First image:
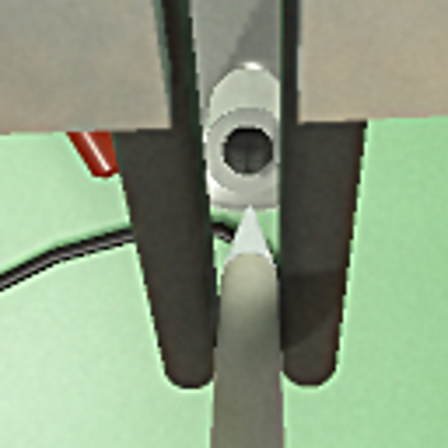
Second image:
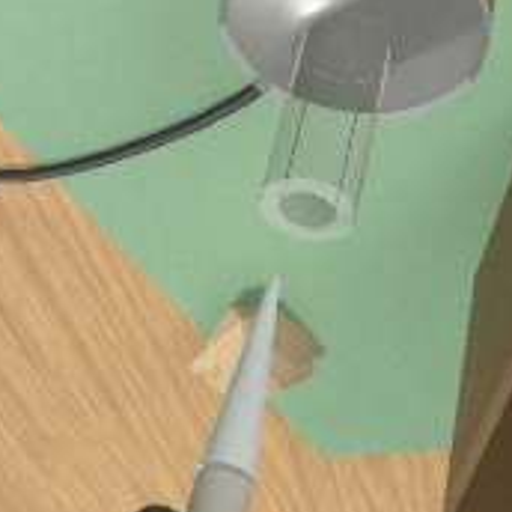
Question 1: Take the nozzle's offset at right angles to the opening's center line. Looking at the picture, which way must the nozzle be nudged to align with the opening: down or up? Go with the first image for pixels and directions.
Up
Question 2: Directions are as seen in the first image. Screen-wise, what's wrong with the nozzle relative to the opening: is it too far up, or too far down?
It's too far down on the screen.
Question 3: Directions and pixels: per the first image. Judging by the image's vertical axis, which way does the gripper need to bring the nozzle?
Up
